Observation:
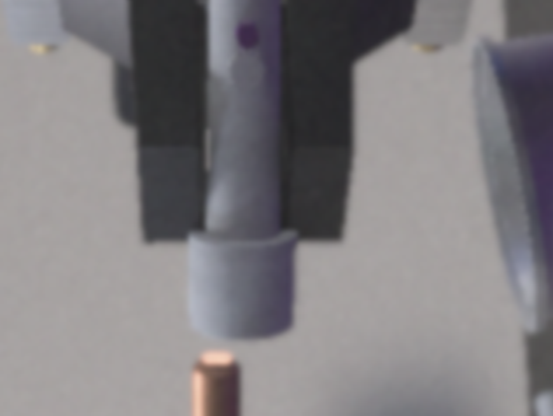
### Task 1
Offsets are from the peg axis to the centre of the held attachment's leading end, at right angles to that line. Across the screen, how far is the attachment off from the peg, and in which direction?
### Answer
3 mm to the right

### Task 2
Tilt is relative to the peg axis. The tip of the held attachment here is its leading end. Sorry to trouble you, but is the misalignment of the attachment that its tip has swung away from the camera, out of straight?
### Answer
No

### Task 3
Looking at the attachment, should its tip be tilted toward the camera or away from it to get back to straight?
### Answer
away

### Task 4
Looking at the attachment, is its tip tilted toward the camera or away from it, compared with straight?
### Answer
toward
